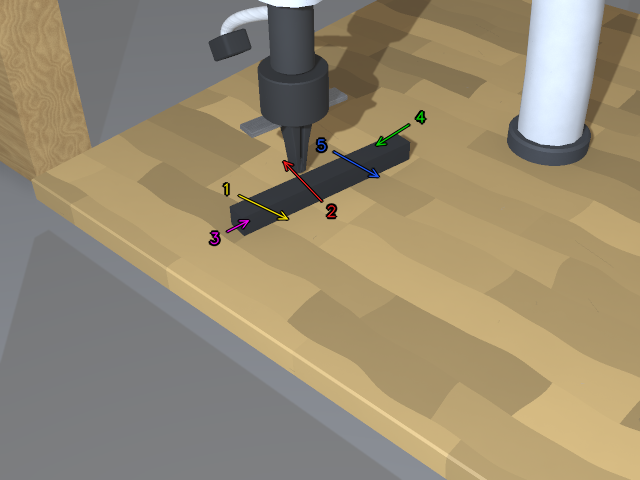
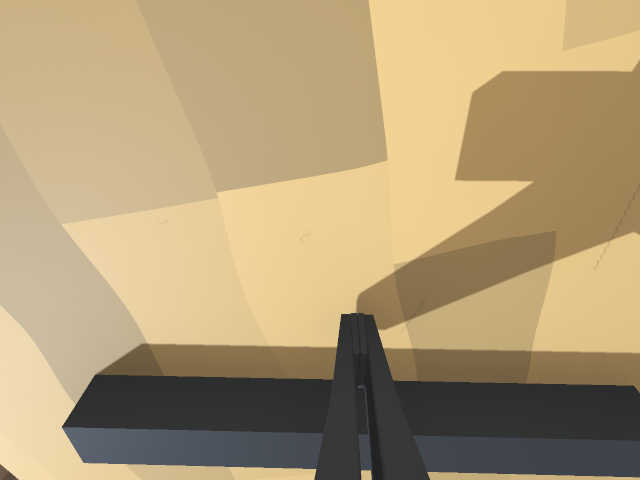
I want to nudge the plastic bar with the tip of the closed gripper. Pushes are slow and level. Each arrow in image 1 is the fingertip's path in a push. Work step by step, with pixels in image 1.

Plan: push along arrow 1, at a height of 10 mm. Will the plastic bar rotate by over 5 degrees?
Center of mass: (324, 181)
Path: (239, 195) to (287, 218)
Looking along the push, its line passes 71 mm right of the center of mass.
Pushing on the right turns it counterclockwise.
Answer: Yes
